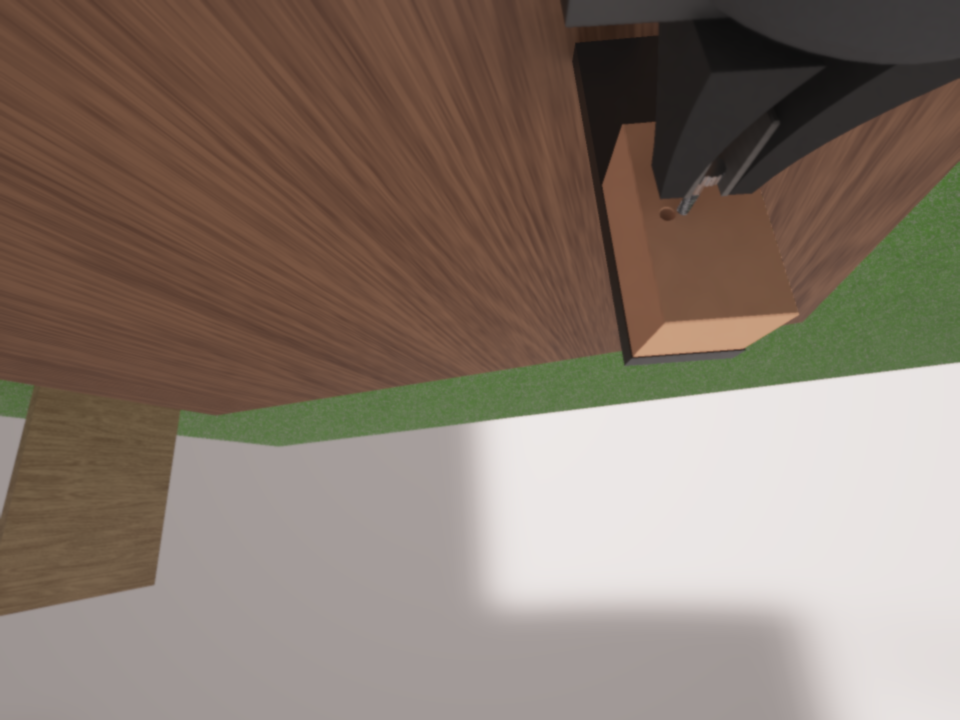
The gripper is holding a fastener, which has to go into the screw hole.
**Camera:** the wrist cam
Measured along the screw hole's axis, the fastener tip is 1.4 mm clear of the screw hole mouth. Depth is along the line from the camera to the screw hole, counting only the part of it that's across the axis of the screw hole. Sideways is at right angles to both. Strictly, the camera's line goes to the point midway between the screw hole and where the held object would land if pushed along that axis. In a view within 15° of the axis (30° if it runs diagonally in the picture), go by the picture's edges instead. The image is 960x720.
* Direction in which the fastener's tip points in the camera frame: [0.01, 0.39, 0.92]

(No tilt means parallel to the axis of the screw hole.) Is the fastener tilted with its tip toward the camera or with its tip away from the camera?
It's tilted 6° with its tip toward the camera.

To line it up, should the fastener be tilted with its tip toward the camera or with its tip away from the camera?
Tilt it 6° with its tip away from the camera.
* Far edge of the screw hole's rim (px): (670, 208)
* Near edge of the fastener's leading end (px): (680, 214)
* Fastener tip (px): (682, 210)

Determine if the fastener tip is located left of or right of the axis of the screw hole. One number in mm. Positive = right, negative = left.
+4

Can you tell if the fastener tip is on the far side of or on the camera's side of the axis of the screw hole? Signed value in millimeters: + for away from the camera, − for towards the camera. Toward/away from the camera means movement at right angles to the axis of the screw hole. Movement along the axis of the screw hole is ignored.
+2
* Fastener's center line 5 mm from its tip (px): (689, 199)
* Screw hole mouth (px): (667, 213)
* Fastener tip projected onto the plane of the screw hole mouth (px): (680, 213)
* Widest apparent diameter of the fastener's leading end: 13 px
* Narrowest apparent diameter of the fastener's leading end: 9 px
